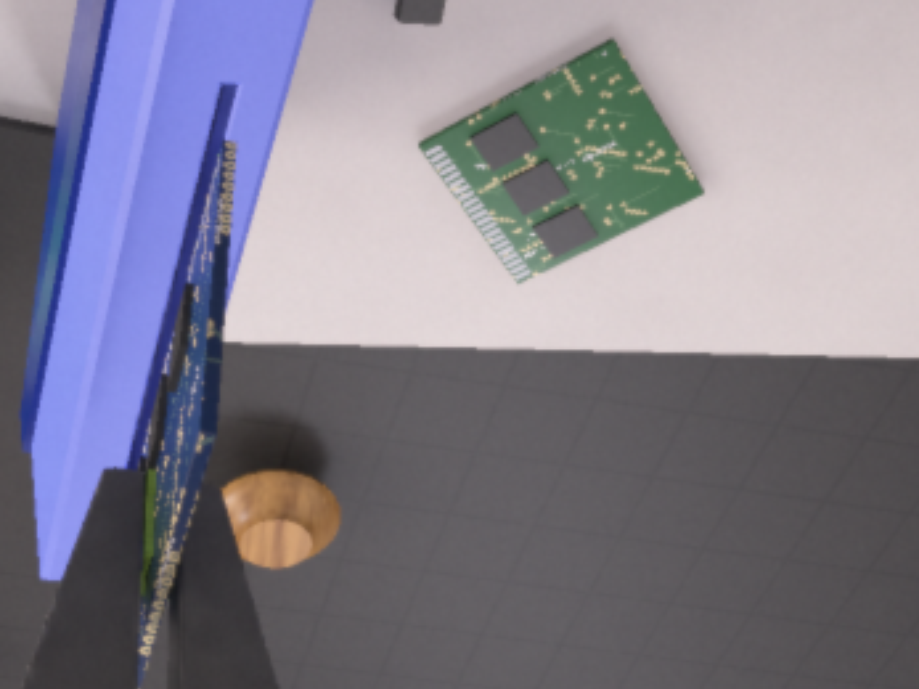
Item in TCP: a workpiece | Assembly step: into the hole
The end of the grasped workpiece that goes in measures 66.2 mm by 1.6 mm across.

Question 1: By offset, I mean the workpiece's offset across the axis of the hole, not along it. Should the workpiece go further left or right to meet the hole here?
right
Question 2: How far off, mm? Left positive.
1.4 mm
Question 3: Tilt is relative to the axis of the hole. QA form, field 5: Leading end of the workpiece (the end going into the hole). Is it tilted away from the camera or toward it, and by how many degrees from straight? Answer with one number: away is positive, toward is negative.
3°
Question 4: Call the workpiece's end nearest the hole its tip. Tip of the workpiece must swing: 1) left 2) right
1
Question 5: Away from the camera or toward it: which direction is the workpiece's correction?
Away from the camera.
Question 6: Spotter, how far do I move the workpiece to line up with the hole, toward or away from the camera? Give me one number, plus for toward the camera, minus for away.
-0.9 mm
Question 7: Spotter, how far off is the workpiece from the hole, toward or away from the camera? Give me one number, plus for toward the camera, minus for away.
+0.9 mm
